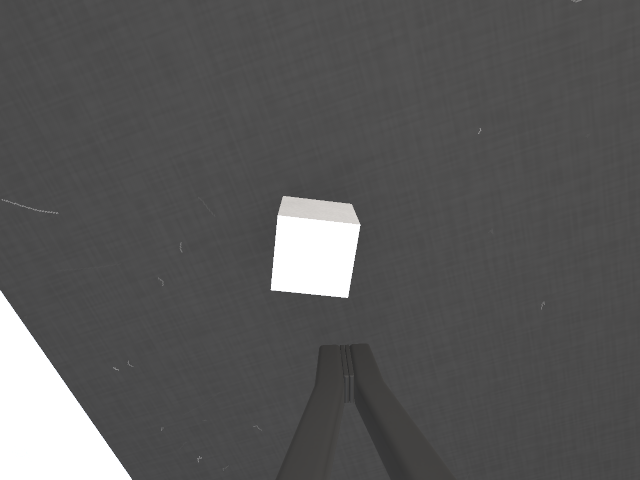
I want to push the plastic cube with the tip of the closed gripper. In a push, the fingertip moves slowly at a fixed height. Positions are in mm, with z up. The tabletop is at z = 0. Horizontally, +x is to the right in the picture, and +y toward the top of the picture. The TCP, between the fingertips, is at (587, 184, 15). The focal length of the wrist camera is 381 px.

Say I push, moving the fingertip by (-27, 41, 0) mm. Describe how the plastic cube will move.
It slides, and turns clockwise by about 25° (seen from above).
